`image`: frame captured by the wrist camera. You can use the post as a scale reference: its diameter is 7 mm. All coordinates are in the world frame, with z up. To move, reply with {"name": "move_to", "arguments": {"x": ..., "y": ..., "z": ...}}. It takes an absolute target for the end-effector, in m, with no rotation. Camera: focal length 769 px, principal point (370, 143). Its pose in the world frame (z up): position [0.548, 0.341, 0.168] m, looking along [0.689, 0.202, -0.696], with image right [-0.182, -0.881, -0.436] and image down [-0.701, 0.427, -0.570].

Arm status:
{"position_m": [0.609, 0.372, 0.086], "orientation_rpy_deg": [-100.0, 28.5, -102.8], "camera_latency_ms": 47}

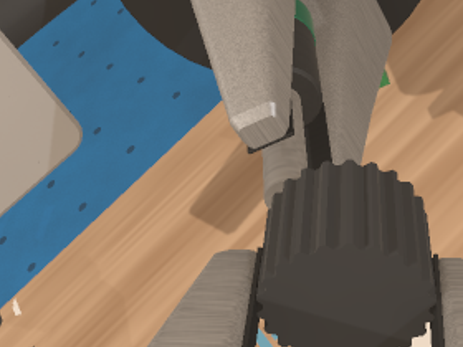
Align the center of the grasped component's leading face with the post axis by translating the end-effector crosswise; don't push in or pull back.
{"name": "move_to", "arguments": {"x": 0.609, "y": 0.379, "z": 0.090}}
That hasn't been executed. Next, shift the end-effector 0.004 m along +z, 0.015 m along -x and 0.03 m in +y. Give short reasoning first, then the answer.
Now at [0.609, 0.372, 0.086]
Move by [-0.015, 0.030, 0.004]
x: 0.609 - 0.015 = 0.594
y: 0.372 + 0.030 = 0.402
z: 0.086 + 0.004 = 0.090
=> {"name": "move_to", "arguments": {"x": 0.594, "y": 0.402, "z": 0.090}}
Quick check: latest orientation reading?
[-100.0, 28.5, -102.8]
